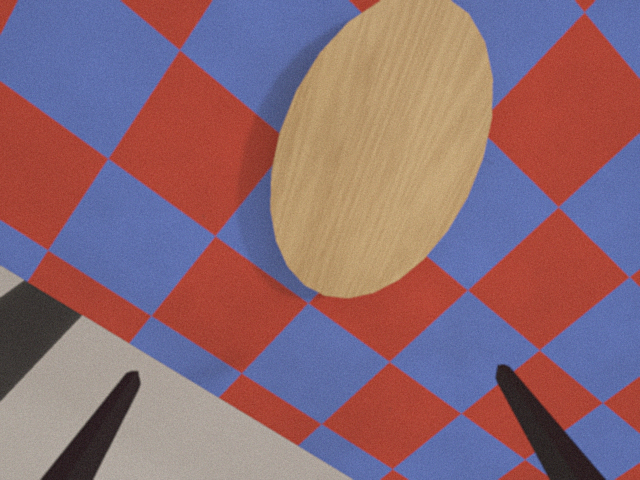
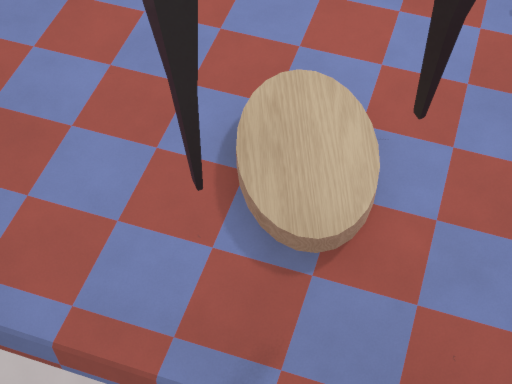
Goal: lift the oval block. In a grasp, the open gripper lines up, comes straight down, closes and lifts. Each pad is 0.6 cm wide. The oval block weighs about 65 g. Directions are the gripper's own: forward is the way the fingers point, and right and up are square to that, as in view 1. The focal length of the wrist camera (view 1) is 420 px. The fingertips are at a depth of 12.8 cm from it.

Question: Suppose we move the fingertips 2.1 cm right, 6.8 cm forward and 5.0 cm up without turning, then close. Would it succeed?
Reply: Yes.

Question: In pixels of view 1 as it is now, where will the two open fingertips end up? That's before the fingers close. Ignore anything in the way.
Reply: (234, 165) and (499, 161)

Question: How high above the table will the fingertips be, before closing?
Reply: 1.0 cm

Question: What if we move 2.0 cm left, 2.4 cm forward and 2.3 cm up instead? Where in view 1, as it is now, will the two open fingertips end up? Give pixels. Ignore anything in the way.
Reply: (95, 274) and (417, 269)

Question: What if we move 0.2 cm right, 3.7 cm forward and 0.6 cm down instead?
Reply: (184, 326) and (461, 322)
